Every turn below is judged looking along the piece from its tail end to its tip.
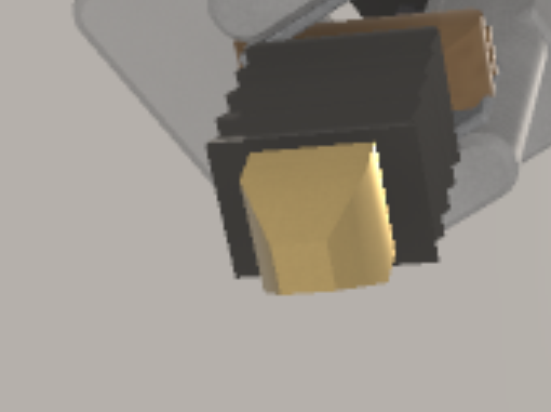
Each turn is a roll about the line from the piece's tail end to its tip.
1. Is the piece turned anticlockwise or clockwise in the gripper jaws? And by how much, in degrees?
anticlockwise, 27.7 deg
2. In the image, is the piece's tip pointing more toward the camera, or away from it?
toward
